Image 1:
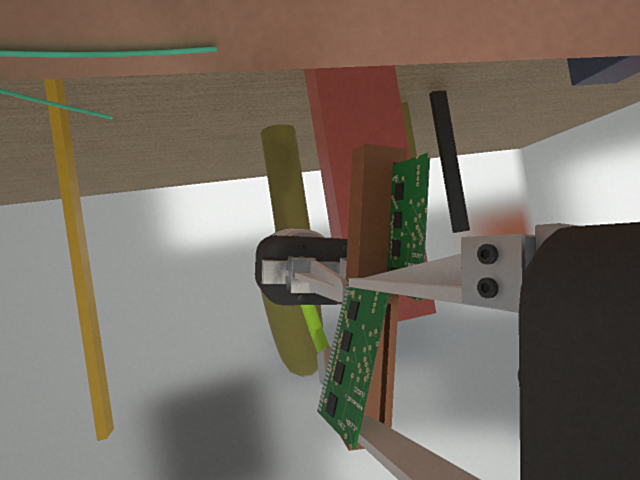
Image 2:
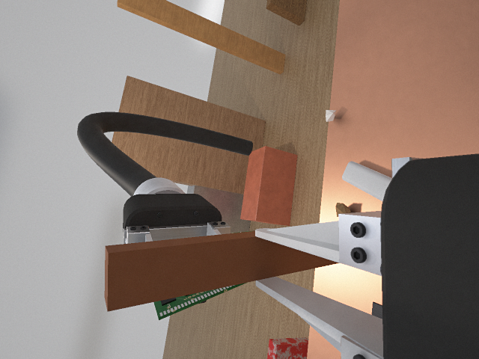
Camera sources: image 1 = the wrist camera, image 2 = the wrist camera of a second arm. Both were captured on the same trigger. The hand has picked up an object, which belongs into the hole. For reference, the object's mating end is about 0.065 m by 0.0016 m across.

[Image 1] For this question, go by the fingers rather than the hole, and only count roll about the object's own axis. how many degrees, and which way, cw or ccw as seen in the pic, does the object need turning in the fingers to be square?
14° ccw
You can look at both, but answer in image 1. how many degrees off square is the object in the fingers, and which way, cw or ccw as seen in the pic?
14° cw
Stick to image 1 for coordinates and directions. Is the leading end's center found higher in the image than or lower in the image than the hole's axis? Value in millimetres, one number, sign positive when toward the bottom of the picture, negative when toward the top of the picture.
-17
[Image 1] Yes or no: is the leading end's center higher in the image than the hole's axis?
Yes
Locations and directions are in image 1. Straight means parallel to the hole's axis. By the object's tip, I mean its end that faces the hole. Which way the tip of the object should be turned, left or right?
It should be turned to the right.
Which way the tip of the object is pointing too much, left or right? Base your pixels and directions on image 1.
It points too much to the left.
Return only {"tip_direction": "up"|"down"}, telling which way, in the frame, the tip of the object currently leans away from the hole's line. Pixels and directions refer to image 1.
{"tip_direction": "down"}
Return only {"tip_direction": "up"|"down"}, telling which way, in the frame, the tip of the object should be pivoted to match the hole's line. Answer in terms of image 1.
{"tip_direction": "up"}
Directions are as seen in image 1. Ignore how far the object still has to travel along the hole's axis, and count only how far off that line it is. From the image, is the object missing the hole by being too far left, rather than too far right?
Yes
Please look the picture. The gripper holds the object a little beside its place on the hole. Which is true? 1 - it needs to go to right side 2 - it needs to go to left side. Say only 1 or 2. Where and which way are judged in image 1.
1
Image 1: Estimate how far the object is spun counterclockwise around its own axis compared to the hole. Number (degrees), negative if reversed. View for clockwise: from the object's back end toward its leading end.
-14
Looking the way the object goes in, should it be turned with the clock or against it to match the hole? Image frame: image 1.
Against it
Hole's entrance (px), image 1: (384,366)
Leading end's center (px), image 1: (334,342)
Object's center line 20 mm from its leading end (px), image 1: (353,352)
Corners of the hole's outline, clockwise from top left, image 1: (385,303), (391,303), (384,429), (378,429)
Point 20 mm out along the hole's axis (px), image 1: (403,382)
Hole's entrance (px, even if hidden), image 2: (191,248)
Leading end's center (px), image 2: (214,295)
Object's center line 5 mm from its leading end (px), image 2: (211,291)
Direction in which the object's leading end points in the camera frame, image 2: [0.42, 0.07, -0.90]
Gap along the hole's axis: 5 mm
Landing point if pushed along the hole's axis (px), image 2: (218,298)
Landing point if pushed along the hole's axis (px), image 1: (330,339)
